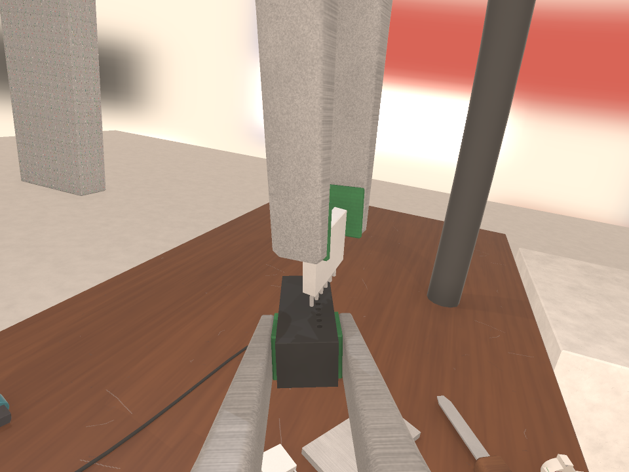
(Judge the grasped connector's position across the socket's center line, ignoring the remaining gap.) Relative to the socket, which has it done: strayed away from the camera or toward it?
away

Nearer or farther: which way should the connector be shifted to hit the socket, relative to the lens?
Nearer

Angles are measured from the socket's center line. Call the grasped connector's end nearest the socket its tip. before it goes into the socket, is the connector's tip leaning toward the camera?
no

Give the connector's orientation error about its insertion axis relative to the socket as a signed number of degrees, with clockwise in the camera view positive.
28.6°

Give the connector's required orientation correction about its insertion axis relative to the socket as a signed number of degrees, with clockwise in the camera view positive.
-28.6°

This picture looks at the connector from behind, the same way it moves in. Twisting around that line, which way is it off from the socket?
Clockwise.

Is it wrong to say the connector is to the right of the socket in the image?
No

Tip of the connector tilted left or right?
Left

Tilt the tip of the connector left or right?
Right
